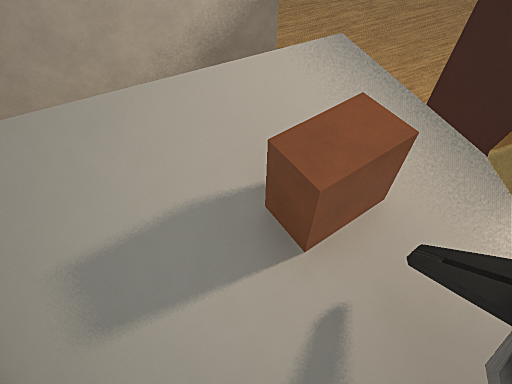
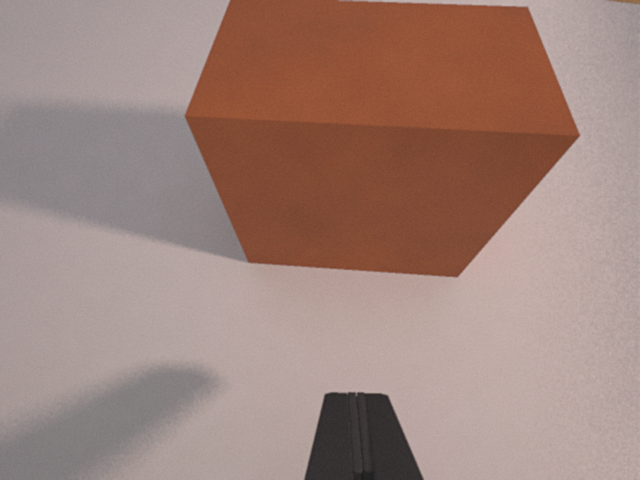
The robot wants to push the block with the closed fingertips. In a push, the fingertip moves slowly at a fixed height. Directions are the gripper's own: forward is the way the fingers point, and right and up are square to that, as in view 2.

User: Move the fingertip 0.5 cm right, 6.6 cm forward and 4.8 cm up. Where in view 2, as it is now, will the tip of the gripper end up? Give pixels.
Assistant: [361, 189]

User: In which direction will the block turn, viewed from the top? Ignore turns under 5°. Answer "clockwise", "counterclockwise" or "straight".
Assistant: straight
